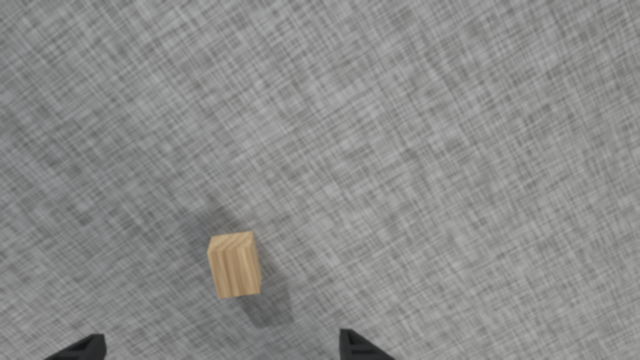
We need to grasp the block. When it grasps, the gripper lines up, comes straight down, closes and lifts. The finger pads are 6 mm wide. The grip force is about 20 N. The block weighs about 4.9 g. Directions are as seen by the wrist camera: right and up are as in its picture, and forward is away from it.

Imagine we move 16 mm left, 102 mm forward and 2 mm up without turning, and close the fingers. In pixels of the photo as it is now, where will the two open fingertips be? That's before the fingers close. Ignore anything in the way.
(162, 269) and (298, 267)

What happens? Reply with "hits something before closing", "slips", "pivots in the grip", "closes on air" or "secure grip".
secure grip

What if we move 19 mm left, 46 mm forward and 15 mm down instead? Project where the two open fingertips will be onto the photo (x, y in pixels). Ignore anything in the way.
(105, 343) and (283, 339)

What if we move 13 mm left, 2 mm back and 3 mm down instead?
(53, 357) and (292, 351)
